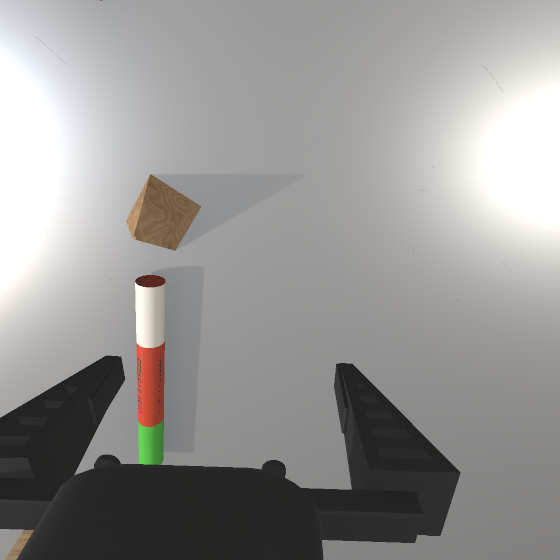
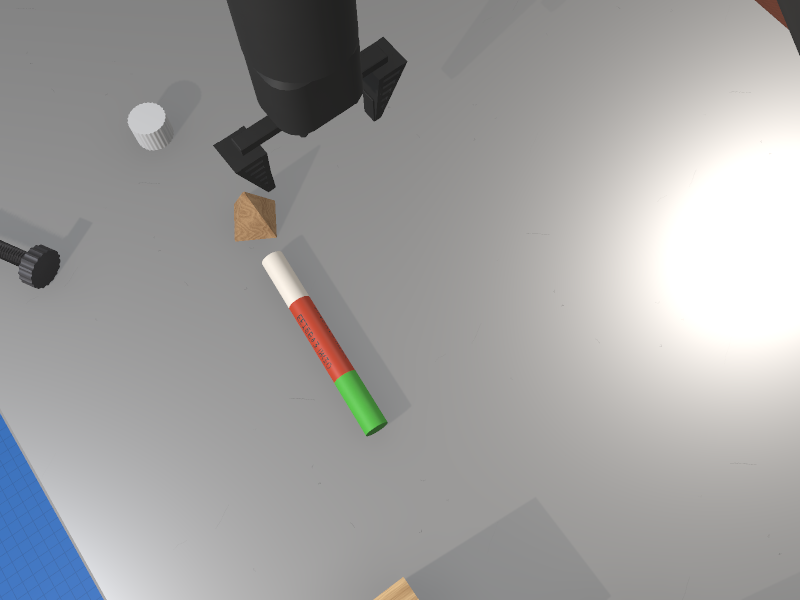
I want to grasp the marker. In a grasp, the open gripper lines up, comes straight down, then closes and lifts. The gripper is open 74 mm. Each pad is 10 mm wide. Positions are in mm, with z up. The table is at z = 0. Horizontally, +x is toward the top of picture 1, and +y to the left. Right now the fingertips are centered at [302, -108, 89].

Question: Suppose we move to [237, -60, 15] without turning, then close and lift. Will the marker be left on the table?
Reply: Yes
